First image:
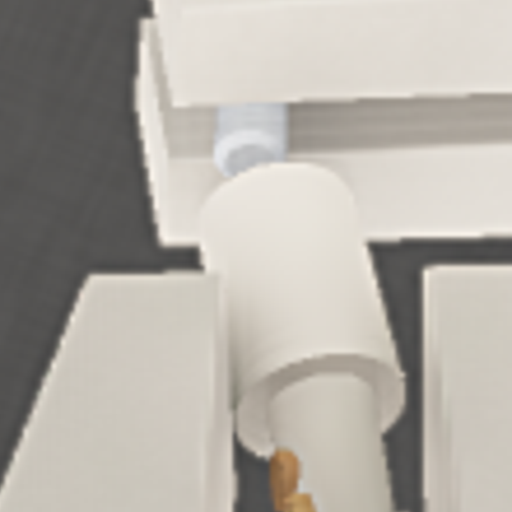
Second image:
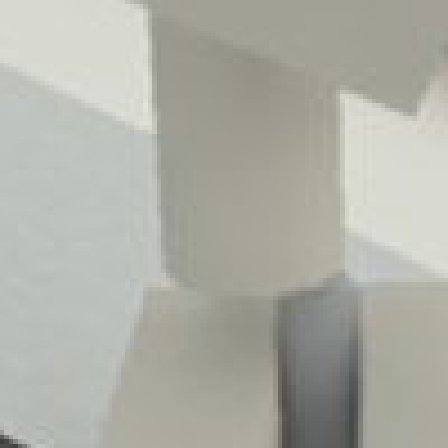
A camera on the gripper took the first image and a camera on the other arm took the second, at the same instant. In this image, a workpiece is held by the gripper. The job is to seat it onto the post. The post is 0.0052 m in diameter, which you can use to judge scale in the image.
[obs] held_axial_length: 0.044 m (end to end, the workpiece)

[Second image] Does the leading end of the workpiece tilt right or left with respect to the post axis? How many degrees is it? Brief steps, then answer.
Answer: Leading end at [254, 263]
10 mm back along its center line: [248, 113]
If it were straight, that would be at [252, 107]
The difference has a component of 3.8 px left
At about 16.21 px/mm, that's 3.8 / 16.21 = 0.2 mm
Its rear end leans asin(0.2 / 10) = 1° that way, so its leading end points right
So: right, 1 degree
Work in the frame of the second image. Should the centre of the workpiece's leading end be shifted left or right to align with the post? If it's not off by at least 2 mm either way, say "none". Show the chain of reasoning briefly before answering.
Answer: Leading end at [254, 263], post at [316, 272]
Gap along the axis ≈ 1.1 mm
Pushed straight on, it lands at [255, 281]
Its miss has a component of 61.9 px left
Scale that way ≈ 15.66 px/mm
Offset = 61.9 / 15.66 = 4.0 mm
So: right
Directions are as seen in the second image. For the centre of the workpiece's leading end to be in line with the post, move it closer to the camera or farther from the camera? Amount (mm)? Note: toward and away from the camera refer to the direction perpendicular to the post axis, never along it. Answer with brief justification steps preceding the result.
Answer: The second image: leading end at [254, 263], post at [316, 272]
The first image: leading end at [275, 215], post at [250, 163]
Let g be the gap along the axis, d the offset away from the second image's camera, and s the offset to the right in the second image
s ≈ -4.0 mm
In the second image it looks 0.6 mm out along the axis: 0.97 g + 0.23 d = 0.6
In the first image it looks 1.9 mm across the axis (right is positive): -1.0 d + 0.05 s = 1.9
Solving: g = 1.1 mm, d = -2.1 mm
So: farther, 2.1 mm
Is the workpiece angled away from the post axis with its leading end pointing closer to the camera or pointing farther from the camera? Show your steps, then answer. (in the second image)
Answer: If it were straight, the workpiece would be seen about 77° from end-on
It's seen about 67° from end-on
Its rear end leans 77 - 67 = 10° closer to the camera, so its leading end points farther from the camera
So: farther
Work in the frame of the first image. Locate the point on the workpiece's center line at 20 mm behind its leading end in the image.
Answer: [327, 439]
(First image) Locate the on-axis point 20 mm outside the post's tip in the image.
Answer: [245, 382]
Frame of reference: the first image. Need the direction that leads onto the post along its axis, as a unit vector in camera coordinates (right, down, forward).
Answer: [-0.06, -0.66, 0.75]
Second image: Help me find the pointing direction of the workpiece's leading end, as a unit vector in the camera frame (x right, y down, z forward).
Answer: [0.02, 0.95, 0.32]
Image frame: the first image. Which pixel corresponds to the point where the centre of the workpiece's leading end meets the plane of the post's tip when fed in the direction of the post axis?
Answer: [275, 204]
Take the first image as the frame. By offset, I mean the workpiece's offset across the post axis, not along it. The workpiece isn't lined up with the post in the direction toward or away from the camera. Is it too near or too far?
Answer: Too far
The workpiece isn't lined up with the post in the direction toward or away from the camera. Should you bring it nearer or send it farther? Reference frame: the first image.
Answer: Nearer
